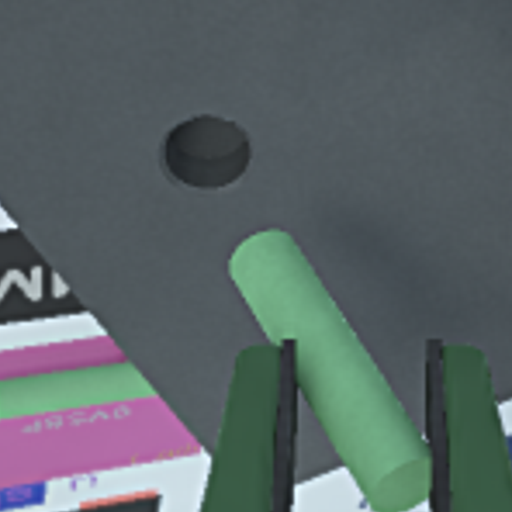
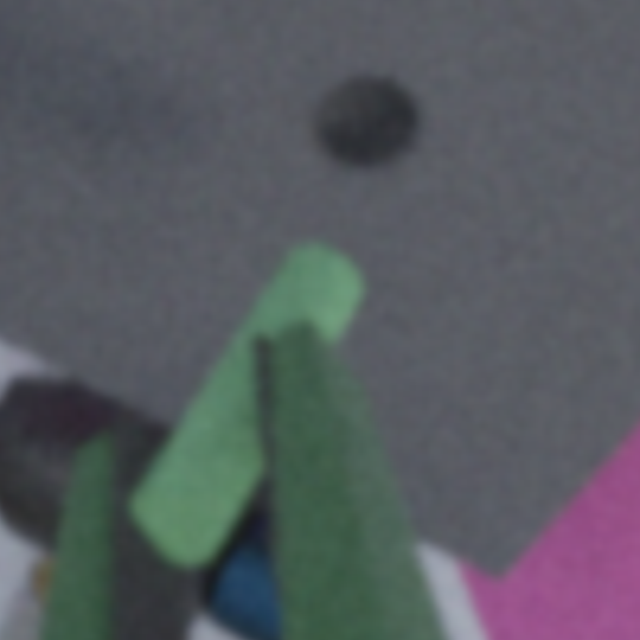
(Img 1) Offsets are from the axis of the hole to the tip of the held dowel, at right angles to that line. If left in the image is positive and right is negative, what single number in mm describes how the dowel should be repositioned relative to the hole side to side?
+5.0 mm
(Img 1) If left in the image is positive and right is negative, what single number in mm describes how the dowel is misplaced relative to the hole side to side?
-5.0 mm
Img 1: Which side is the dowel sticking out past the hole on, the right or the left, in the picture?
right
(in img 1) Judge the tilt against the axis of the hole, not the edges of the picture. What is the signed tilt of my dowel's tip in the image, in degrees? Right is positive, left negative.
-21.4°
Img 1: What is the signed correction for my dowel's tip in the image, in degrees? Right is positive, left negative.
21.4°
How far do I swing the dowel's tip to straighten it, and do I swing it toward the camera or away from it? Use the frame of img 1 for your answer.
5.0°, away from the camera
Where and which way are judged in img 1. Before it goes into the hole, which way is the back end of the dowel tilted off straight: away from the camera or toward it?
The back end is tilted 5.0° away from the camera.
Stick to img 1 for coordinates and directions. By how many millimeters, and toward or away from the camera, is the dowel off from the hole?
1.3 mm toward the camera.
